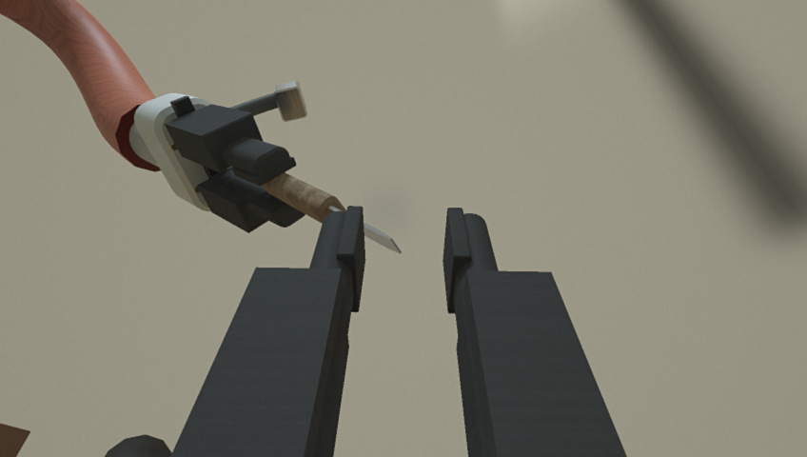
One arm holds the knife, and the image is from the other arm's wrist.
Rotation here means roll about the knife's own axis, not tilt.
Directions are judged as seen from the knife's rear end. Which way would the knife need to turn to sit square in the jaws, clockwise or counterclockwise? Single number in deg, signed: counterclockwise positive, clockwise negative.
18
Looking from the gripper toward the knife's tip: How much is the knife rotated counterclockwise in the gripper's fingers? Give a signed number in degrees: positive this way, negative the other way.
-18
